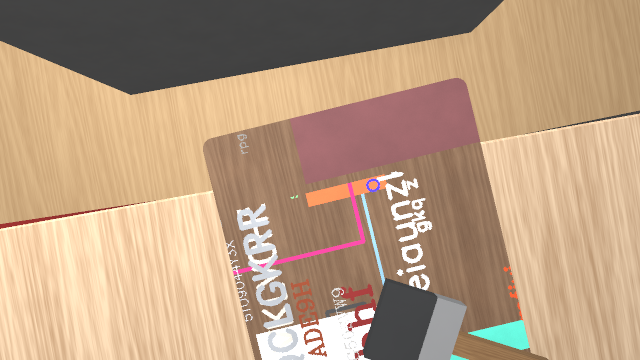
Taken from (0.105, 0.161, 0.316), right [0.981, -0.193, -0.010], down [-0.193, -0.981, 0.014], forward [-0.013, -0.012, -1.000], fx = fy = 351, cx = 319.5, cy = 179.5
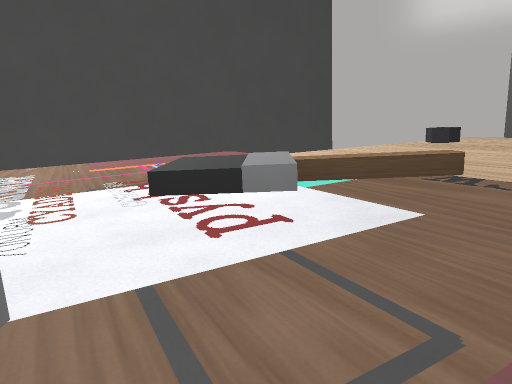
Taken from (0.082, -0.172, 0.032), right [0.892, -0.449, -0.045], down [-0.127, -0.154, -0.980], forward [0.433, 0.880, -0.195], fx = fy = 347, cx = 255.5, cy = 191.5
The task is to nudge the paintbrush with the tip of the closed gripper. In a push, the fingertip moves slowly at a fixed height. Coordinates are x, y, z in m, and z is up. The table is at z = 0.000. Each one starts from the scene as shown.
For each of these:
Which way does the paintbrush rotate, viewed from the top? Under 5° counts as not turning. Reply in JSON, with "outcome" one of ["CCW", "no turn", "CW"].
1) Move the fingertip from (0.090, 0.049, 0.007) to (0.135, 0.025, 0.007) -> {"outcome": "no turn"}
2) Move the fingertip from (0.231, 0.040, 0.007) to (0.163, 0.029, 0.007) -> {"outcome": "CCW"}
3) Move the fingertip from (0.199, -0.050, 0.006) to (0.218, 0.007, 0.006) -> {"outcome": "CCW"}
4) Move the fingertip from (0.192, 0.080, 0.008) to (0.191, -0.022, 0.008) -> {"outcome": "CW"}
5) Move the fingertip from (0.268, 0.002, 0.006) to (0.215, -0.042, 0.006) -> {"outcome": "CW"}
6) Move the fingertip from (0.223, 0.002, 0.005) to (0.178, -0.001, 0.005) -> {"outcome": "no turn"}
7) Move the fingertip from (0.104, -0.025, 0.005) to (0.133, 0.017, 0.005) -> {"outcome": "CW"}
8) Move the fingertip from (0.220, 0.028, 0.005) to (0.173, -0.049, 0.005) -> {"outcome": "CW"}
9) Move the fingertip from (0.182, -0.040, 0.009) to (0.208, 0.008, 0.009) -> {"outcome": "CCW"}
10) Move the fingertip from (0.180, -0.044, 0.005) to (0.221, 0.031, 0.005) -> {"outcome": "CCW"}
